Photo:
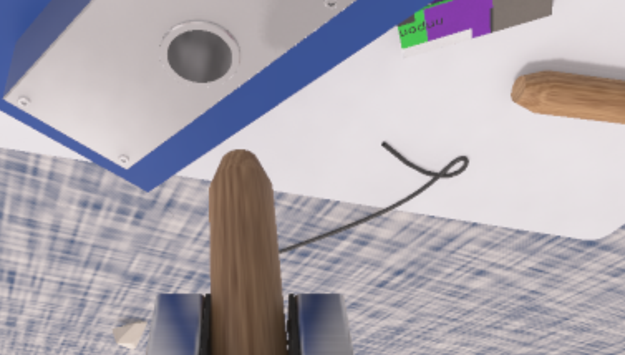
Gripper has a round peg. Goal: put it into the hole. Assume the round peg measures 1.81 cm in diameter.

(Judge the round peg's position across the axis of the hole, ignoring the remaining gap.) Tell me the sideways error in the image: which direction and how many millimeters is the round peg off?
Right, 13.1 mm

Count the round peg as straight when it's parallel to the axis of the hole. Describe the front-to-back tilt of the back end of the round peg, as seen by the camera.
Leaning toward the camera

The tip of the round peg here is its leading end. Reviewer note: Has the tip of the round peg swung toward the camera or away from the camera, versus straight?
The tip has swung 7° away from the camera.

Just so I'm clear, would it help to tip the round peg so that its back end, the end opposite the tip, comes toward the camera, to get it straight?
No

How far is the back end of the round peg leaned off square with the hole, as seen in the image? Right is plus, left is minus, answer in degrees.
2°

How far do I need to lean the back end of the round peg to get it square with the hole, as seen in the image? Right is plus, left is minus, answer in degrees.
-2°

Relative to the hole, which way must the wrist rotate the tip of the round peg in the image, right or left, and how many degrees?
Right, 2 degrees
